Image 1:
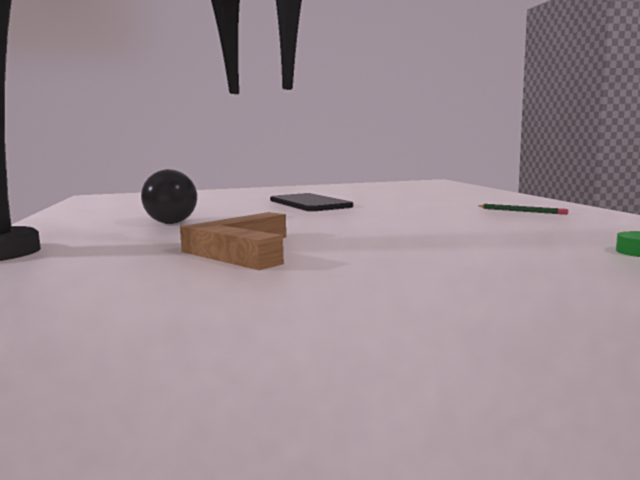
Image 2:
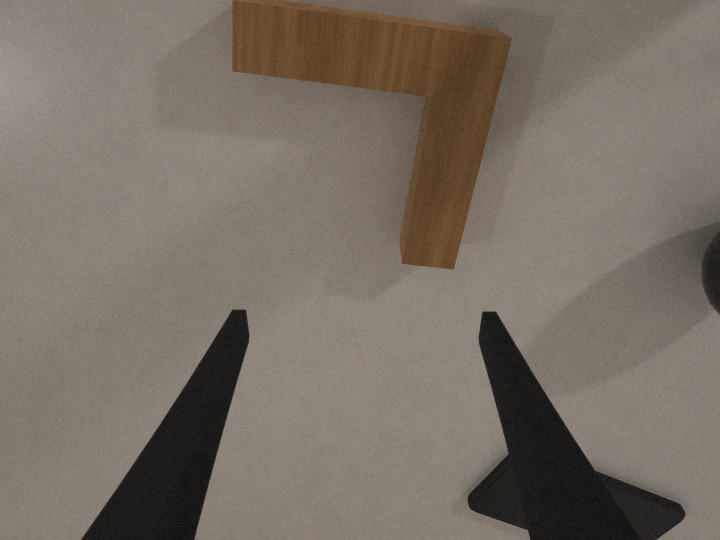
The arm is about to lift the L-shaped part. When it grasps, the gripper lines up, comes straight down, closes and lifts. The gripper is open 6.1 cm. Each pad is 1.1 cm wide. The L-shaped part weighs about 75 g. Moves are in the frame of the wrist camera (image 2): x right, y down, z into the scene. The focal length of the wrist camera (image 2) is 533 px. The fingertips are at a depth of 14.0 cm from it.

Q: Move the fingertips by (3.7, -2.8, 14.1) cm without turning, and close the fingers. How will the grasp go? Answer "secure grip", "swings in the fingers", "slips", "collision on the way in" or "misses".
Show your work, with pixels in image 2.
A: Open fingertips: (375, 243) and (491, 244)
Their height above the table: 0.8 cm
Way in: clear.
The fingers overlap it by 1.7 cm from their tips.
Width at the pads: 2.7 cm
Once gripped, the pads press on it head-on.
Weight: about 75 g
Center of mass: (402, 110), 7.4 cm horizontally from the middle of where it's gripped
The pads can hold that.
Answer: secure grip

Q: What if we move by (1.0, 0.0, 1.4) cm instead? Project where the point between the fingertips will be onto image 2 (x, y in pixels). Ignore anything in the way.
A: (396, 319)

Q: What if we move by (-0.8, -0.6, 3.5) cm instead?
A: (340, 295)
